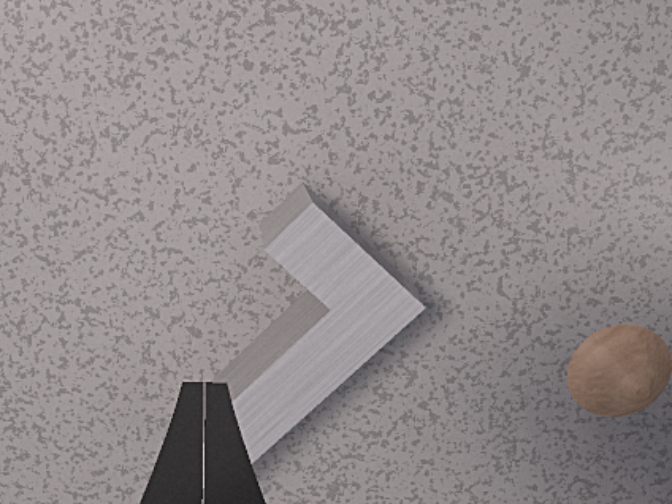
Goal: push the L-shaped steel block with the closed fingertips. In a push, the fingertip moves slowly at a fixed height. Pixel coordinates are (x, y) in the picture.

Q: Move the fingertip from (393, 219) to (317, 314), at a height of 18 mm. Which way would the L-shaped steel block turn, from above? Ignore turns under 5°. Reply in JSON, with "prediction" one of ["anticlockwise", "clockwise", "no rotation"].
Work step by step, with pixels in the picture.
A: In the picture, it goes mostly down.
The center of mass is at (291, 342). Projected to the push's height, it's at (292, 346).
The push's line passes through the center of mass.
Pushing down, through the center of mass, slides it with almost no turn.
Answer: {"prediction": "no rotation"}
